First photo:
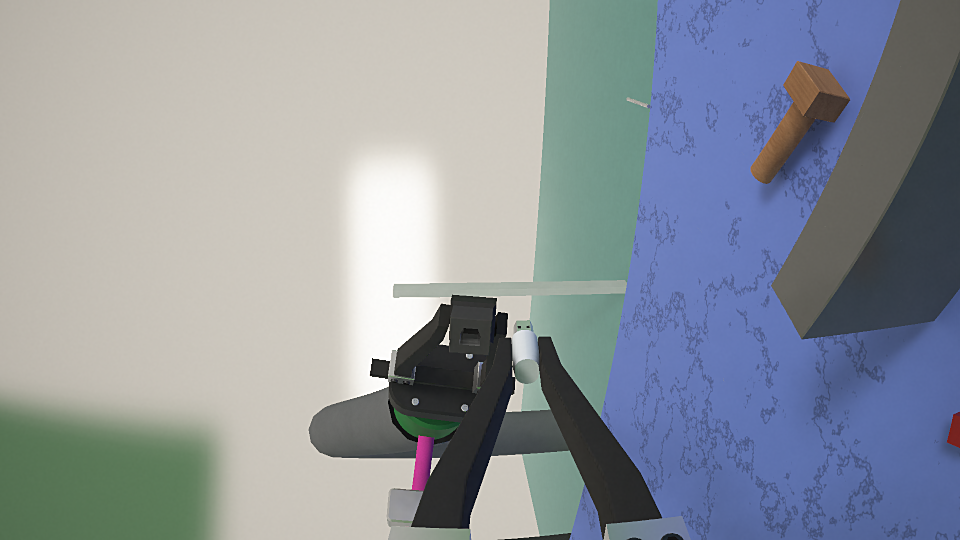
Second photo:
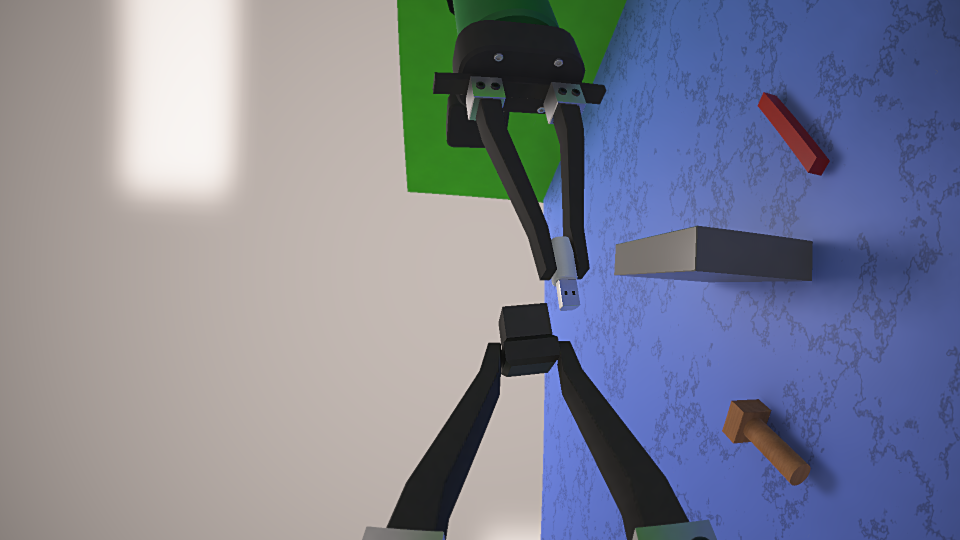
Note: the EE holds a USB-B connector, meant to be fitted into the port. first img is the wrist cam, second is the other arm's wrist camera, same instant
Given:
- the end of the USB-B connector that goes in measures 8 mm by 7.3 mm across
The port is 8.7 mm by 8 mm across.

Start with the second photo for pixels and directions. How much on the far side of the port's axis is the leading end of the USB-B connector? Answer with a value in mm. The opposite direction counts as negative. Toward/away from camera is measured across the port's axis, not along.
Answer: 13
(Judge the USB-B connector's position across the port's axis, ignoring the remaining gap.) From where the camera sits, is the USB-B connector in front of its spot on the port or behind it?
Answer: behind
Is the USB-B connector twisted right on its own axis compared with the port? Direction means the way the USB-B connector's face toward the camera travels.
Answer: yes
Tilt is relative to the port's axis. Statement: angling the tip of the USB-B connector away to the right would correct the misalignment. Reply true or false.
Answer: true
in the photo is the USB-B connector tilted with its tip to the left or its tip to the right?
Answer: left
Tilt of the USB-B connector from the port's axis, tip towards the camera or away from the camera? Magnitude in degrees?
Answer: away, 5°
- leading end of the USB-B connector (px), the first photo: x=523, y=327
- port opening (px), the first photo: x=470, y=337
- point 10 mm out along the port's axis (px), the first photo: x=468, y=347
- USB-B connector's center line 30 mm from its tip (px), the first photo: x=526, y=369
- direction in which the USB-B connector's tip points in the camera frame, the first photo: [0.03, -0.40, 0.91]
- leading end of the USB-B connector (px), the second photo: x=568, y=308
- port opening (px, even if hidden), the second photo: x=521, y=312
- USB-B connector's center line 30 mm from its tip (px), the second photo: x=559, y=244
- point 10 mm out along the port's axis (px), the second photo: x=518, y=289
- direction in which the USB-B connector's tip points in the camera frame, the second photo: [0.08, 0.93, -0.36]
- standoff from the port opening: 3 mm
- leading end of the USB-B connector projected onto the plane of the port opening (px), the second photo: x=569, y=314
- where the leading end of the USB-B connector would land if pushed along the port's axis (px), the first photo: x=522, y=324
